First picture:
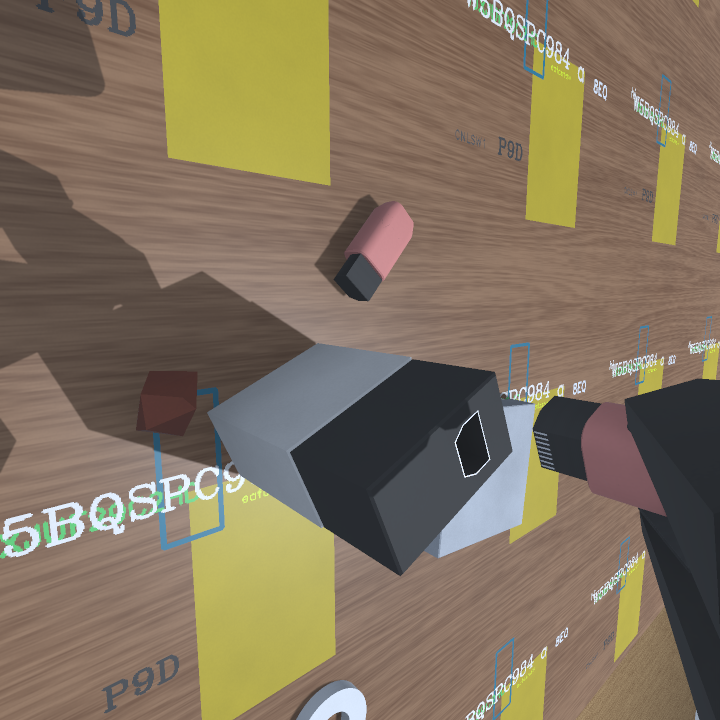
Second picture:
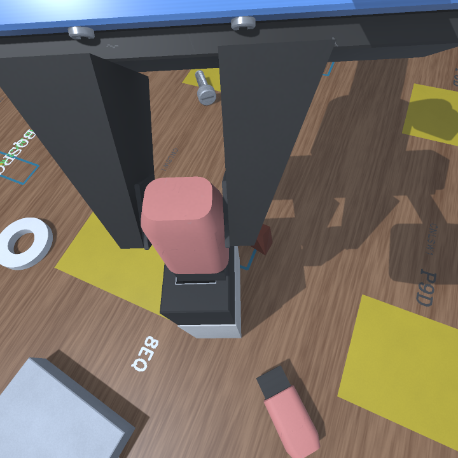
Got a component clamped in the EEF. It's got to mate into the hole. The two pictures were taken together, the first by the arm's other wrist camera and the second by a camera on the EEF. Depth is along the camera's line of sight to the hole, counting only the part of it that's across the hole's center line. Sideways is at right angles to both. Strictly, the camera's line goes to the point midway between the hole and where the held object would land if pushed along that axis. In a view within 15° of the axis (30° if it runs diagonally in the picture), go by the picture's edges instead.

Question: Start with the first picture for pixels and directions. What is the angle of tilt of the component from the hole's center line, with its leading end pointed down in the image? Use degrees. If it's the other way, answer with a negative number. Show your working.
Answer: Leading end at (548, 435)
20 mm back along its center line: (628, 454)
If it were straight, that would be at (629, 455)
The difference has a component of 0.3 px up in the image
At about 4.3 px/mm, that's 0.3 / 4.3 = 0.1 mm
Its back end leans asin(0.1 / 20) = 0° that way
So: 0
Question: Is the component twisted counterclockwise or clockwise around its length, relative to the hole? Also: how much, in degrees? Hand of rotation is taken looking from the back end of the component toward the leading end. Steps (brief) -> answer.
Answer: Across its leading end, its midline runs from (542, 407) to (553, 461)
Matched to the hole, that would run from (542, 407) to (553, 461)
So it's rolled about 0°
So: 0°
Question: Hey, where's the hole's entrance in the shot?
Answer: (472, 447)
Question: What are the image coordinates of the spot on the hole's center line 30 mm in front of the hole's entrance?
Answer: (571, 477)
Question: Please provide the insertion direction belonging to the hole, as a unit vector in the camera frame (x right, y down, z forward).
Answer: [-0.65, -0.11, 0.75]
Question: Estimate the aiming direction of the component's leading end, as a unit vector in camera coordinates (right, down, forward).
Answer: [-0.62, -0.10, 0.78]
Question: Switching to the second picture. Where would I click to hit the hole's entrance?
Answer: (196, 270)
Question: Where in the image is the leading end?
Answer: (203, 266)
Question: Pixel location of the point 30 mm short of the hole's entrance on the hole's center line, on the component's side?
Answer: (181, 245)
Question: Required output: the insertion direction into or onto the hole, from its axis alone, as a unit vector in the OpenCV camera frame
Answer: [0.08, 0.44, 0.89]
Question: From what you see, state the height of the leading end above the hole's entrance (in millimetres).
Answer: 22.1
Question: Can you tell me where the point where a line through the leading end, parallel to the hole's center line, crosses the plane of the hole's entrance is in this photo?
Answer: (210, 282)
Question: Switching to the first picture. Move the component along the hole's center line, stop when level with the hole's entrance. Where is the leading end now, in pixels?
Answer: (478, 418)
